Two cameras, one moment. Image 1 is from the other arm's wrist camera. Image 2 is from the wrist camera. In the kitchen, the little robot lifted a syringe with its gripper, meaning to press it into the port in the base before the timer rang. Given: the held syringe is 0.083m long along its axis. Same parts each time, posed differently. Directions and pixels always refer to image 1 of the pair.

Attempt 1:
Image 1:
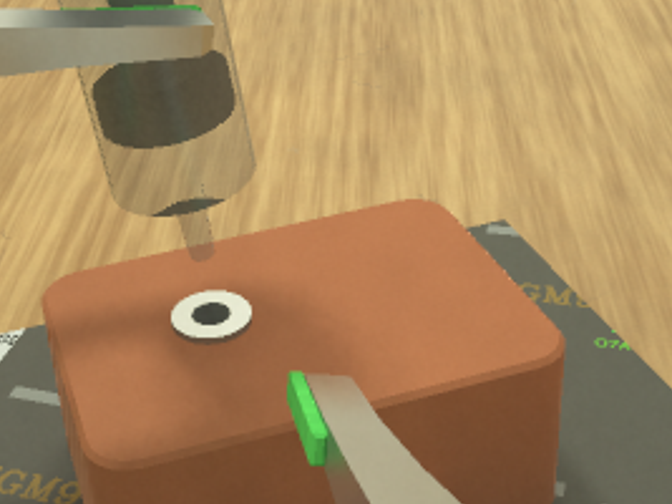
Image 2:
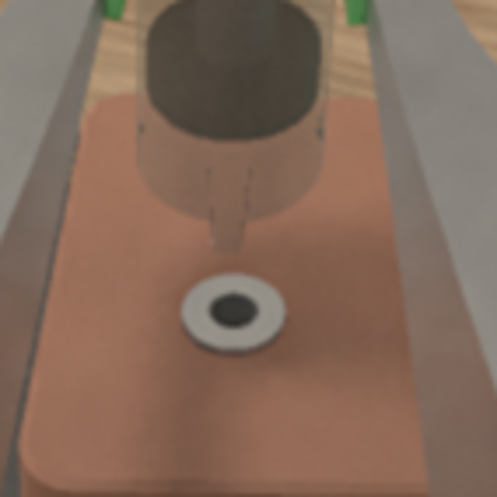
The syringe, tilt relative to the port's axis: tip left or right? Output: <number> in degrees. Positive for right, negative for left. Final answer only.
6.4

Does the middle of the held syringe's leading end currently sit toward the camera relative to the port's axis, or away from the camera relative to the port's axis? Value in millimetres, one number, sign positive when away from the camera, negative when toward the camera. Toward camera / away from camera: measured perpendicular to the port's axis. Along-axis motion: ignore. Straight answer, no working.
1.3
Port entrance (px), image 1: (211, 313)
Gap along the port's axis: 11.0 mm

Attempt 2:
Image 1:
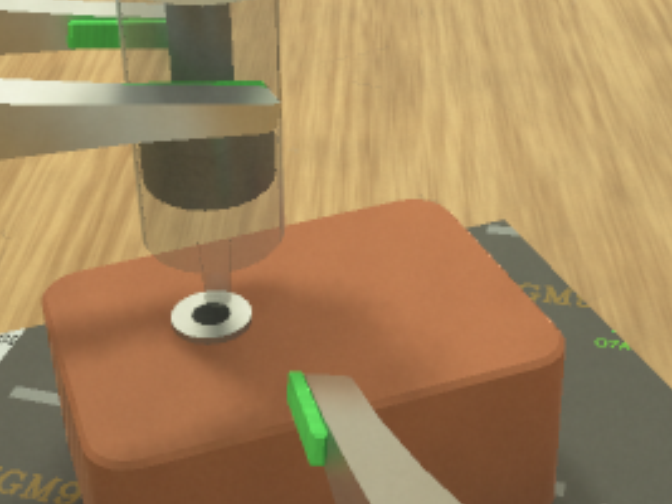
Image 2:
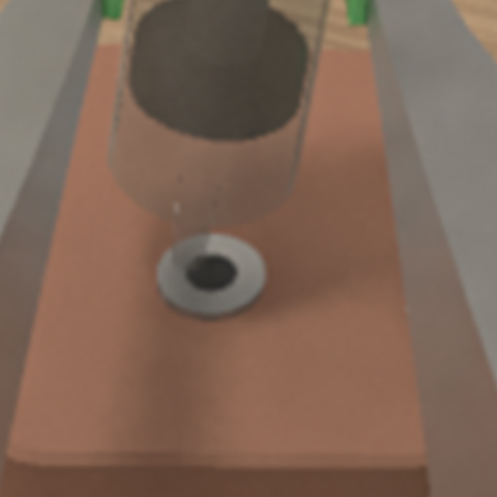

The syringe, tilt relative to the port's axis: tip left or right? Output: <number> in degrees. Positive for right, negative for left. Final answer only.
-1.3

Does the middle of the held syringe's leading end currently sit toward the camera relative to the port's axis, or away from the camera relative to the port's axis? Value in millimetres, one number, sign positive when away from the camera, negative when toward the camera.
3.5
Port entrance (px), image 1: (211, 313)
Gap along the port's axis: 0.4 mm
